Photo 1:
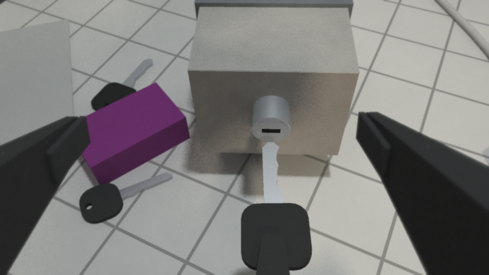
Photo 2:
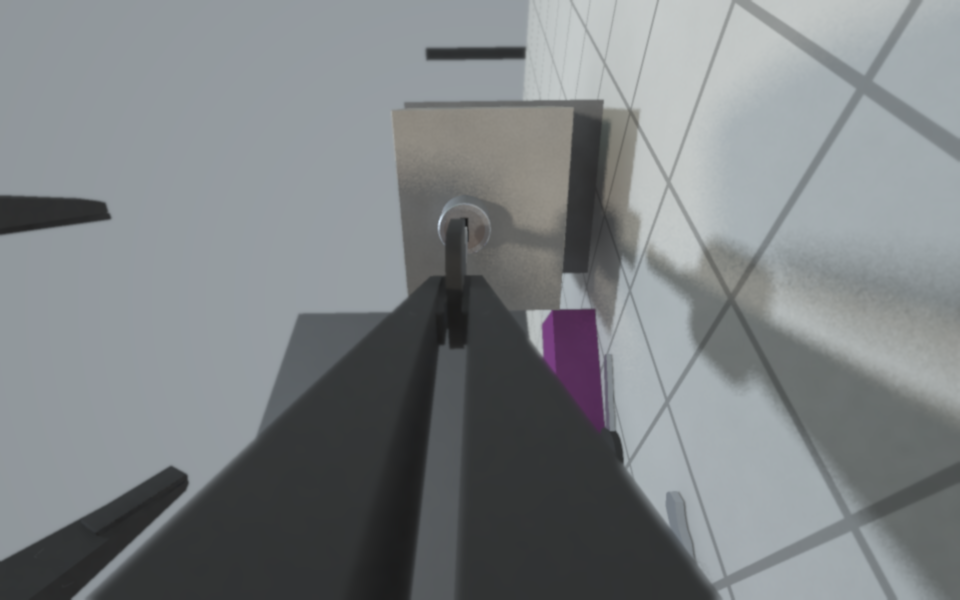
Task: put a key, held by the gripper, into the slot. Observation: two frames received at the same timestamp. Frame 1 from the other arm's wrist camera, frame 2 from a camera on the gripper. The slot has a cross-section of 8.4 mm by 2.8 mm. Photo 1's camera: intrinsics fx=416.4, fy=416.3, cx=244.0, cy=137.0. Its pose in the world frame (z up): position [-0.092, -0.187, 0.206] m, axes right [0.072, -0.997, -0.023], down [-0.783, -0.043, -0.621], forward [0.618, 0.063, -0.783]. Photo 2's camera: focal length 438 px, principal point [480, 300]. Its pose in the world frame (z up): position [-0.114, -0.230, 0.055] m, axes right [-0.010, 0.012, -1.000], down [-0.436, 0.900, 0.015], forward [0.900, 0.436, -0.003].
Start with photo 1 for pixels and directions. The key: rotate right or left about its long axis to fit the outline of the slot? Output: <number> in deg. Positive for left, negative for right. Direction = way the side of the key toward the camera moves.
0.0
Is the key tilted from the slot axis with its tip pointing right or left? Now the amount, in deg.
Left, 2.7°
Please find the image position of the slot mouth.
[271, 130]
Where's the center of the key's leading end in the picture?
[270, 143]
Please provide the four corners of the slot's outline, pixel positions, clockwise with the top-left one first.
[261, 128], [280, 129], [280, 133], [261, 132]
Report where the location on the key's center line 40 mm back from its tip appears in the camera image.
[274, 225]
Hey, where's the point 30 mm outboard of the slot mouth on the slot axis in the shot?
[270, 187]
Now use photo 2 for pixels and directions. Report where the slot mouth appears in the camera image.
[464, 229]
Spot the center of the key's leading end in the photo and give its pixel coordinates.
[464, 236]
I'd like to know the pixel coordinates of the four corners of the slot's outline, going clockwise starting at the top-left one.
[459, 217], [468, 217], [469, 241], [460, 242]
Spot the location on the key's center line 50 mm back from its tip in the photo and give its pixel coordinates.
[456, 290]
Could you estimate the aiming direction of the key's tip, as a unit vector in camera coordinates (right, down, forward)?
[0.00, -0.37, 0.93]
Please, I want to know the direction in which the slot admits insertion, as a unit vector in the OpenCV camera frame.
[-0.01, -0.41, 0.91]
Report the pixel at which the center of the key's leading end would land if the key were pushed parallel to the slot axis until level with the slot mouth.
[464, 230]
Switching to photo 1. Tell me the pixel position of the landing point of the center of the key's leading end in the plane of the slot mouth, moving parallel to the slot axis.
[270, 130]
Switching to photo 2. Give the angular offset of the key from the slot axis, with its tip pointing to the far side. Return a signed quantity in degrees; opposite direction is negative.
2.6
